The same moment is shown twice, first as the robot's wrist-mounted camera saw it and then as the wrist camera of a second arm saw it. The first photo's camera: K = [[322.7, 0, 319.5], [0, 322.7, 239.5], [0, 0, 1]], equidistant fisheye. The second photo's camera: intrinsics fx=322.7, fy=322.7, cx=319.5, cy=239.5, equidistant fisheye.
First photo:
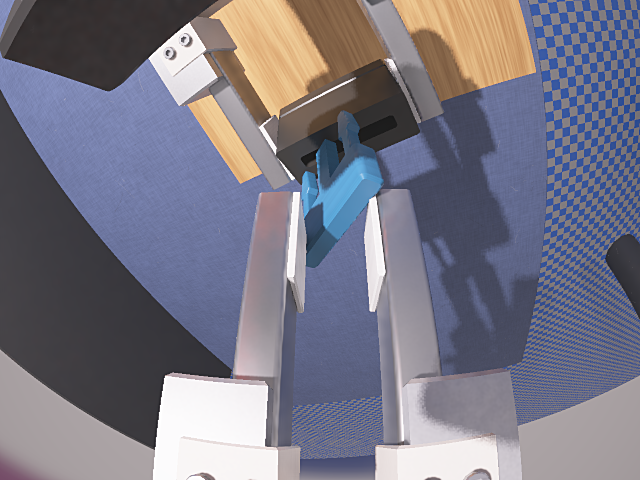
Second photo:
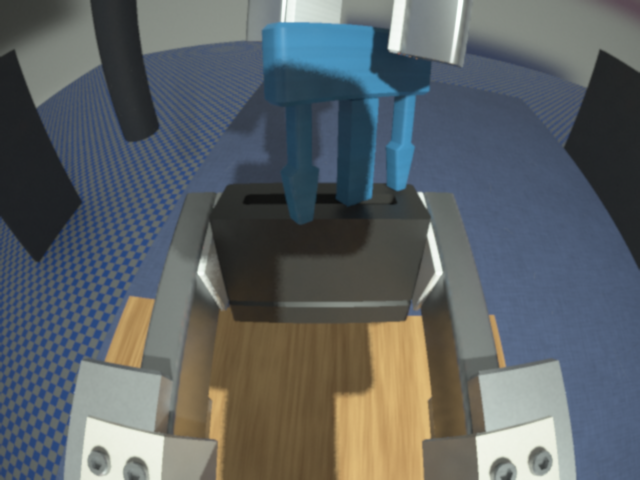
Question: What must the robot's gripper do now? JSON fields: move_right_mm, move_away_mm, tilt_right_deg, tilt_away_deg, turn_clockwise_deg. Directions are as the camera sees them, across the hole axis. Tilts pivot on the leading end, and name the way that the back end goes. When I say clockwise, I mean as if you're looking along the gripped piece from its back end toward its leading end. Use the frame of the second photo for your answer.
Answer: {"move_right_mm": -8.0, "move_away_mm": 1.8, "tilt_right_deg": 0, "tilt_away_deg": 0, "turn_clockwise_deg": 35}

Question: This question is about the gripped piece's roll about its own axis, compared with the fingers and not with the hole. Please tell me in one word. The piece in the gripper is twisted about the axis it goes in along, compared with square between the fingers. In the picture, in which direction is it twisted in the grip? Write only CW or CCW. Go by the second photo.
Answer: CW
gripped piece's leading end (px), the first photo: (325, 147)
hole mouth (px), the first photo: (348, 141)
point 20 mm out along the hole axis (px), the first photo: (355, 177)
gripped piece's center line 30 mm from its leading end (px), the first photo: (332, 206)
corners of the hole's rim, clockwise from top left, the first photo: (299, 158), (392, 114), (398, 126), (307, 168)
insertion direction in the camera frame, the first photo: [-0.06, -0.78, 0.63]
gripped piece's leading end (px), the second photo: (353, 200)
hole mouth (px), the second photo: (319, 198)
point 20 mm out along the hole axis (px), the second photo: (319, 116)
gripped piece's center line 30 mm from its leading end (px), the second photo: (359, 69)
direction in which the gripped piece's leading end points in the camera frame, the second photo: [0.00, 0.82, 0.57]
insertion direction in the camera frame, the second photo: [0.00, 0.82, 0.57]
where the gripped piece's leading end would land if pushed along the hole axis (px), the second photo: (353, 203)
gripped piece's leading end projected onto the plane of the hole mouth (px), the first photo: (325, 146)
